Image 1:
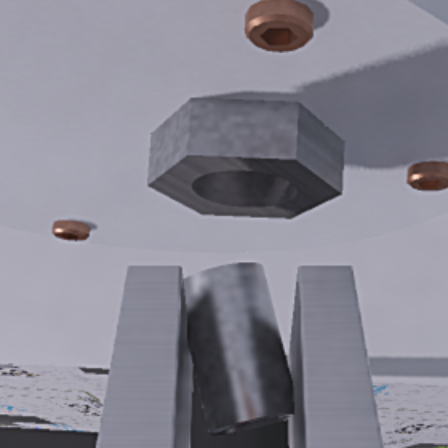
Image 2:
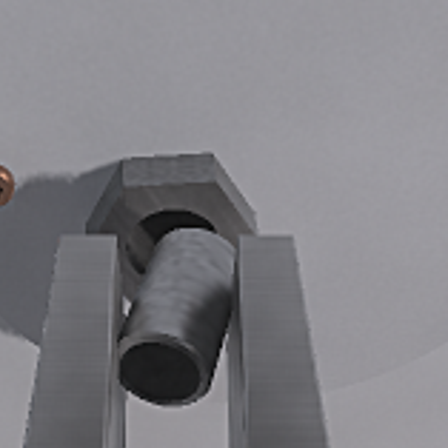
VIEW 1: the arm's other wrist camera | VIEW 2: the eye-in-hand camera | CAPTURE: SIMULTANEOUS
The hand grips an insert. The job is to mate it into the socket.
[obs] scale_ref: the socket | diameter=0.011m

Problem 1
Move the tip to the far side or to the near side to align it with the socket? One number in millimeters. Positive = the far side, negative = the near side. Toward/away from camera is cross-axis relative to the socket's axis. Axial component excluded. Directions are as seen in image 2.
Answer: +4
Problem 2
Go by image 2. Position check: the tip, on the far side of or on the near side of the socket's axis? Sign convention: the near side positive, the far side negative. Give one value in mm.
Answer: +4
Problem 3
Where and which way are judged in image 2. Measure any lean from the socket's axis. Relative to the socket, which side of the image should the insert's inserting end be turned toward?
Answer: Left
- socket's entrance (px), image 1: (244, 190)
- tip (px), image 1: (219, 278)
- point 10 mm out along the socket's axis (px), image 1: (238, 283)
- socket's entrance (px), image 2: (173, 247)
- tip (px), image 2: (197, 265)
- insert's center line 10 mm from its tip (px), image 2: (175, 327)
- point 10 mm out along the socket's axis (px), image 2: (178, 304)
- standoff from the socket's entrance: 9 mm
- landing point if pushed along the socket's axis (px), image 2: (192, 217)
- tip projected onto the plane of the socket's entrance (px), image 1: (224, 202)
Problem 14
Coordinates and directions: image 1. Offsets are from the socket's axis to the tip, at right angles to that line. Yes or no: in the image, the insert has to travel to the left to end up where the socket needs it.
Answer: No
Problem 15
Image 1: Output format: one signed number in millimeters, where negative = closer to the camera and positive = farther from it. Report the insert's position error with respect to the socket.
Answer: 4
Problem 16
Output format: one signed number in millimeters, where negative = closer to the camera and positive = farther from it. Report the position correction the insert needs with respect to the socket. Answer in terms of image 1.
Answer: -4
